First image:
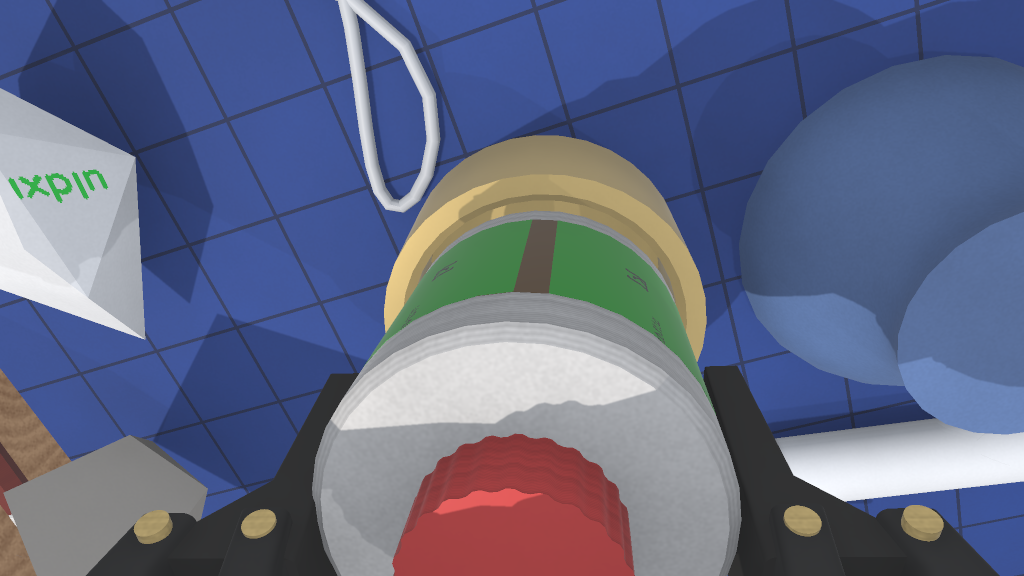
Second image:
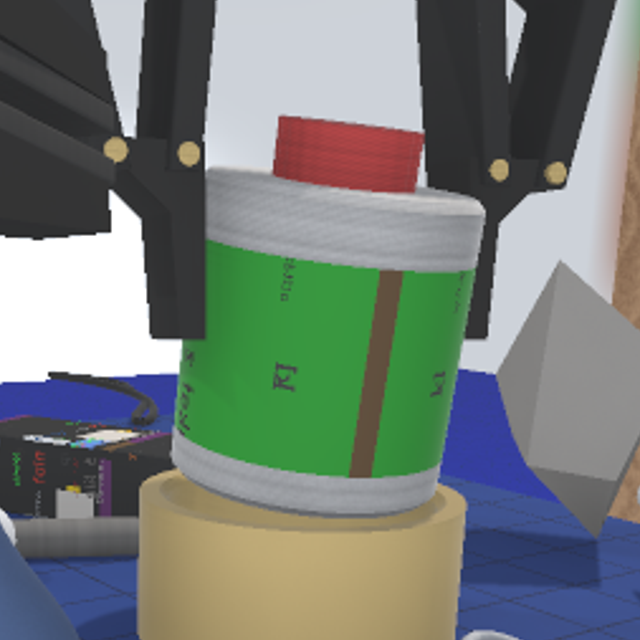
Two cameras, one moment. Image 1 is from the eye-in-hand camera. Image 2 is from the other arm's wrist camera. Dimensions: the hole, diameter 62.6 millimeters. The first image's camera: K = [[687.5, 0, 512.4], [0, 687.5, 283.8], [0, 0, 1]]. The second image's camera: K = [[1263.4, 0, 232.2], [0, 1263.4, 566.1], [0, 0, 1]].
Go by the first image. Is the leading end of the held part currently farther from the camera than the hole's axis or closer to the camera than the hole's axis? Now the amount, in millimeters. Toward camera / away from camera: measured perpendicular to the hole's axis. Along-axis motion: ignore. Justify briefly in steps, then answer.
The first image: leading end at [543, 339], hole at [543, 329]
The second image: leading end at [302, 476], hole at [302, 492]
Let g be the gap along the axis, d the offset away from the first image's camera, and s the offset to the right in the first image
s ≈ 0.0 mm
In the first image it looks 2.2 mm out along the axis: 0.49 g + 0.87 d = 2.2
In the second image it looks 3.6 mm out along the axis: 0.98 g + 0.2 d - 0.08 s = 3.6
Solving: g = 3.6 mm, d = 0.5 mm
Answer: 0.5 mm farther

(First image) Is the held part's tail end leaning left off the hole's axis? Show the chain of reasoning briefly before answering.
Leading end at [543, 339]
50 mm back along its center line: [527, 464]
If it were straight, that would be at [541, 492]
The difference has a component of 13.8 px left
At about 6.09 px/mm, that's 13.8 / 6.09 = 2.3 mm
Its tail end leans asin(2.3 / 50) = 3° that way, so its leading end points right
Answer: yes

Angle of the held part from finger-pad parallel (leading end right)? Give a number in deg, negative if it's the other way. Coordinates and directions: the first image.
2

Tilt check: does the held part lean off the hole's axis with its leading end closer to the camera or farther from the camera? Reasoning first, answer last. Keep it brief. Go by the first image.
If it were straight, the held part would be seen about 30° from end-on
It's seen about 24° from end-on
Its tail end leans 30 - 24 = 6° closer to the camera, so its leading end points farther from the camera
Answer: farther

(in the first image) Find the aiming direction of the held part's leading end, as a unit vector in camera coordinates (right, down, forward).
[0.09, -0.33, 0.94]

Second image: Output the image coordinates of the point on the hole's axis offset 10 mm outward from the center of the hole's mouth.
[304, 450]

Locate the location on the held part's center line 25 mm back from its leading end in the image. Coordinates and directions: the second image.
[317, 371]

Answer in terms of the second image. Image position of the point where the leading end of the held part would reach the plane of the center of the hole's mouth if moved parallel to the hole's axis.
[301, 492]

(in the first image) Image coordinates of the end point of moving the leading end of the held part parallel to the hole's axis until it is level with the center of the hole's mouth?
[543, 331]
